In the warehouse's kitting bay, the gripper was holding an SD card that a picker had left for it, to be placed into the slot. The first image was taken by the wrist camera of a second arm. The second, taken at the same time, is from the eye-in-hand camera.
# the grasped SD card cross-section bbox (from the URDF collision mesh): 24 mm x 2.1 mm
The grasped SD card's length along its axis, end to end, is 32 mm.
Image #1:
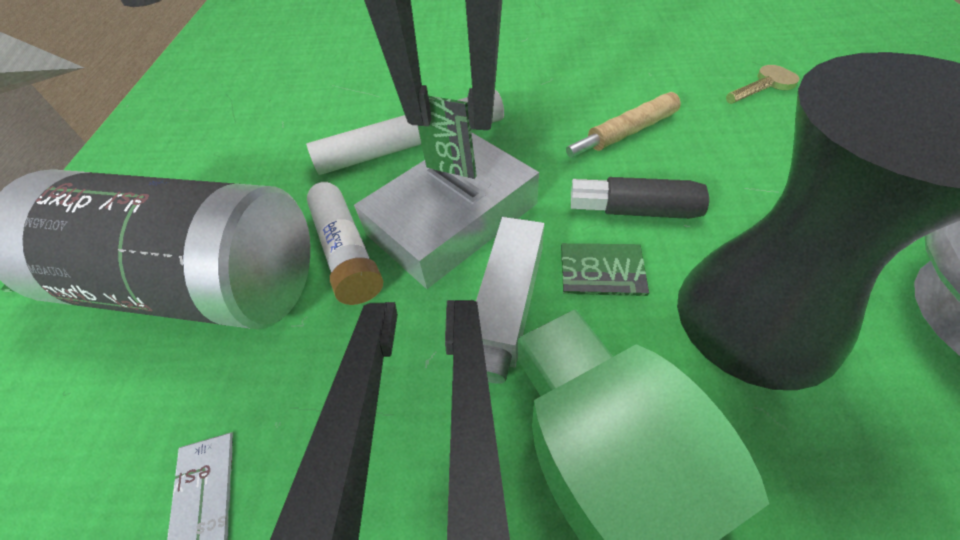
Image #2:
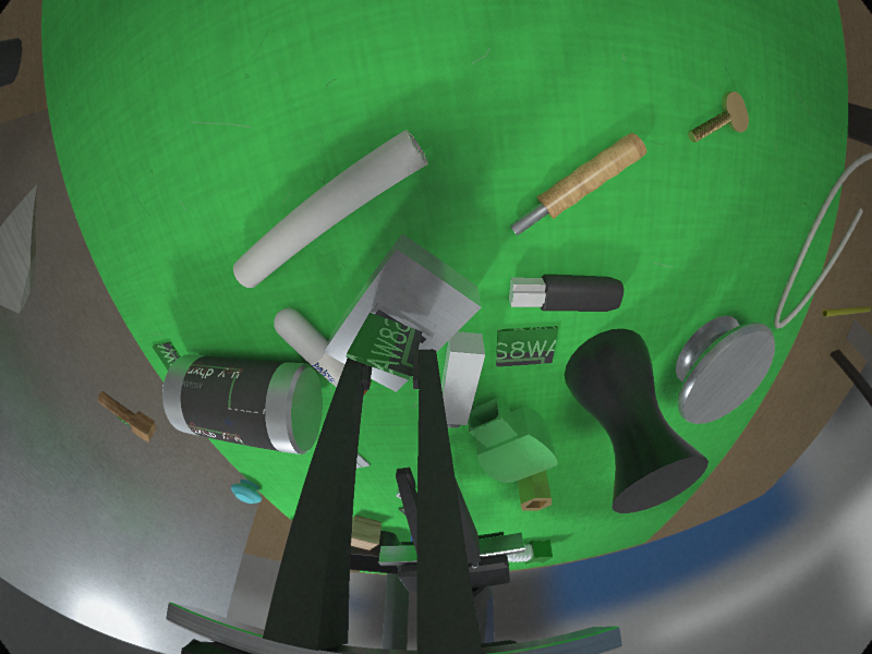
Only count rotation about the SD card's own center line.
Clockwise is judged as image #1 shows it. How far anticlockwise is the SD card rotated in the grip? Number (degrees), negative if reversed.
-22
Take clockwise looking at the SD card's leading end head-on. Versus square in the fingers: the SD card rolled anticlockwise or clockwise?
Anticlockwise
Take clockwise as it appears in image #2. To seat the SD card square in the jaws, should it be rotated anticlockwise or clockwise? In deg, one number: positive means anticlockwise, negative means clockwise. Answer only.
22
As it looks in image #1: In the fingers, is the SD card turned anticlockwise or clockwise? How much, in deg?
Clockwise, 22°
